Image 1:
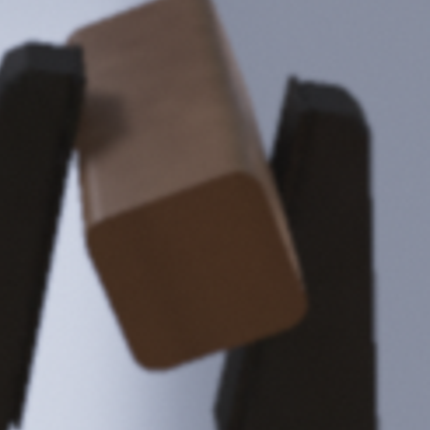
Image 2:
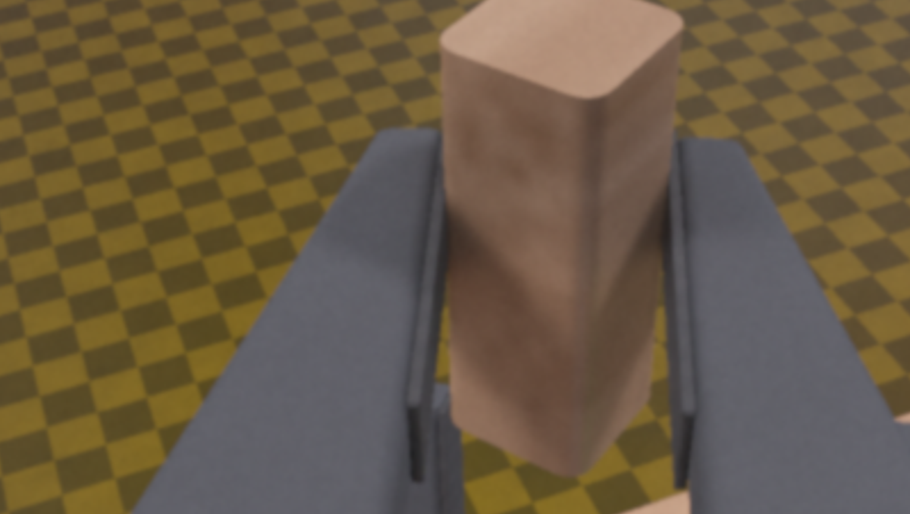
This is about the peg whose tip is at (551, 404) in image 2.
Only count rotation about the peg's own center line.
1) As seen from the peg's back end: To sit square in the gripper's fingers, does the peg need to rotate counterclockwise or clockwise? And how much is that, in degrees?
Counterclockwise, 31 deg
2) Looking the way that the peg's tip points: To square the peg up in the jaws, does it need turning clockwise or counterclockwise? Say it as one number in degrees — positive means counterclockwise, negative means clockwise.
31
